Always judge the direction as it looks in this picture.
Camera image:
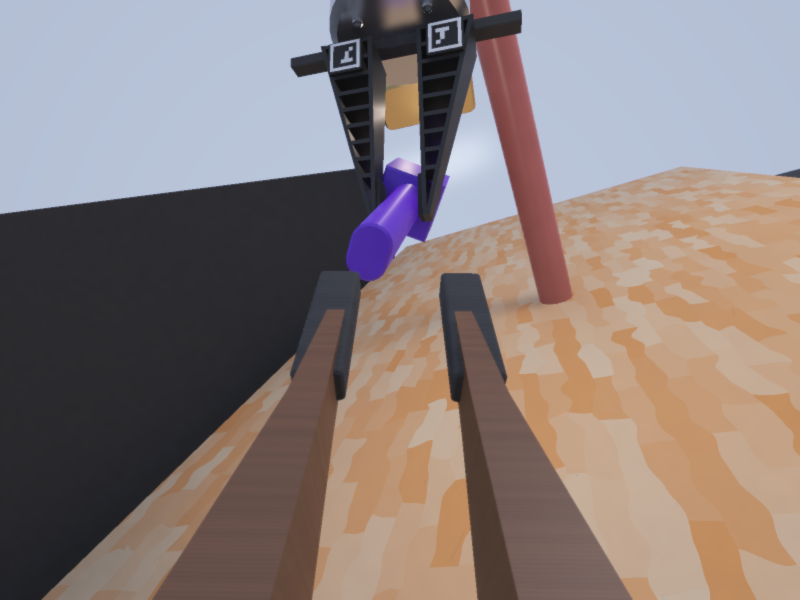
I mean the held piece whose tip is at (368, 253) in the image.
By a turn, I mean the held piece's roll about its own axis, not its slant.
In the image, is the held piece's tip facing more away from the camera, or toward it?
Toward
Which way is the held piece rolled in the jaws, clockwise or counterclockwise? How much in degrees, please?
Clockwise, 26 degrees
